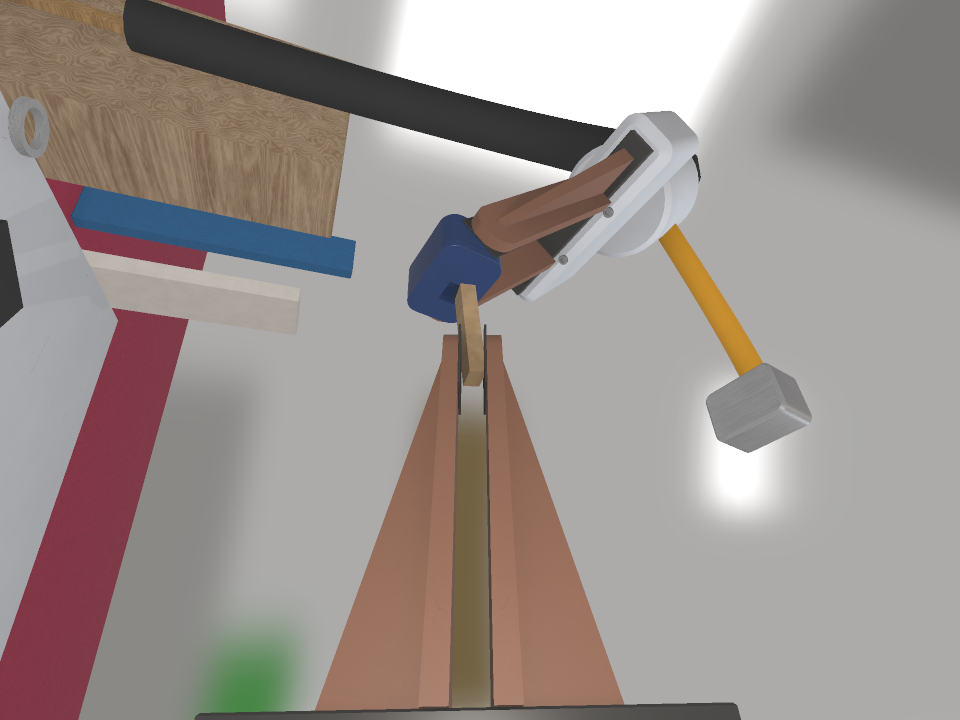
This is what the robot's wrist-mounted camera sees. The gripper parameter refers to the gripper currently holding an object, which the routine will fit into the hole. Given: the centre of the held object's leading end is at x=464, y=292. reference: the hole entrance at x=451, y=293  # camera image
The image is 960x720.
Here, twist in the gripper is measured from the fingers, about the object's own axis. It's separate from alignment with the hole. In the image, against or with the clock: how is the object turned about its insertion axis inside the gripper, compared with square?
with the clock
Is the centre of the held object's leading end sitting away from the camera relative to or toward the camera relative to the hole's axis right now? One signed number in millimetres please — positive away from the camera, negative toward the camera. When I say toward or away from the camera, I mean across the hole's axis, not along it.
-6.6
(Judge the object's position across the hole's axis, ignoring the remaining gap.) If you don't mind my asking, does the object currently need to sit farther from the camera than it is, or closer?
farther
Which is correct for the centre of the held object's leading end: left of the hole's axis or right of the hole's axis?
Right
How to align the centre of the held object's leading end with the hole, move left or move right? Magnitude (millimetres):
Left, 4.4 mm
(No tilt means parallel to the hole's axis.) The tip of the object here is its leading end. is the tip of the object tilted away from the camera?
no
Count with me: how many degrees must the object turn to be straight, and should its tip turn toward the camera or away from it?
2.8 degrees, away from the camera.
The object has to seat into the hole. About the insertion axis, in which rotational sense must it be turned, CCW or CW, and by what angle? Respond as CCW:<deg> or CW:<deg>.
CW:16.5
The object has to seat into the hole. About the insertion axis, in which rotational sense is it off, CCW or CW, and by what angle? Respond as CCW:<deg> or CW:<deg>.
CCW:16.5
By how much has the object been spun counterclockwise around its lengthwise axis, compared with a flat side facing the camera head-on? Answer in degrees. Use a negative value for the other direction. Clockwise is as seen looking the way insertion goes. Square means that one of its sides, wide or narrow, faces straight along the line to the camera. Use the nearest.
-18.2
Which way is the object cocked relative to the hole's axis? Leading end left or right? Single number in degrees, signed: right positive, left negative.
-3.4
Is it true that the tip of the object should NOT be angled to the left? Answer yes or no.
yes
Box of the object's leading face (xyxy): [454, 283, 475, 301]
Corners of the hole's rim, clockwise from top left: x=450, y=281, x=466, y=288, x=453, y=304, x=437, y=298
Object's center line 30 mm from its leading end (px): x=473, y=367
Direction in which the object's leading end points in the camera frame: [-0.11, -0.83, 0.55]
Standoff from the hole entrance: 6.3 mm
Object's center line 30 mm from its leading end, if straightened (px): x=467, y=364
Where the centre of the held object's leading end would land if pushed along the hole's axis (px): x=464, y=279
